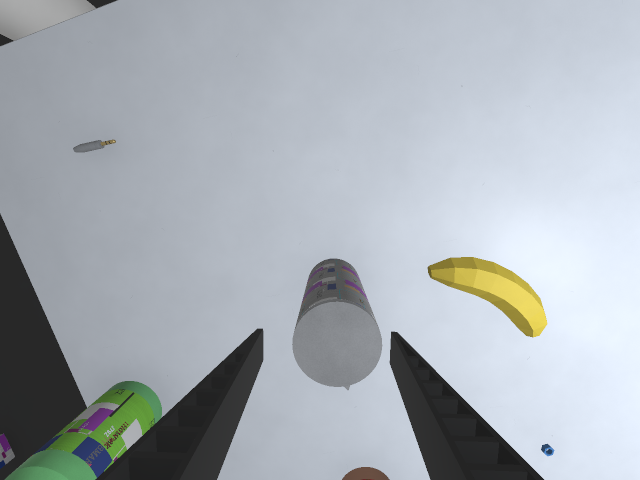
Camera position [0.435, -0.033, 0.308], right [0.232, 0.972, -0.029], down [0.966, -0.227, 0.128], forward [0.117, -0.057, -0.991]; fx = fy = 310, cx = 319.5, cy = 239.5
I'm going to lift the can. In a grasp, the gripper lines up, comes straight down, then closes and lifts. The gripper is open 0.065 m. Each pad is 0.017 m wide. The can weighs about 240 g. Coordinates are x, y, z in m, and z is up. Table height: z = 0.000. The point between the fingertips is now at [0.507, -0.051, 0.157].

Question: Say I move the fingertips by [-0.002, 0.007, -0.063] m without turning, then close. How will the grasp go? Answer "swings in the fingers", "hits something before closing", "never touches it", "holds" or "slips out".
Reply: holds
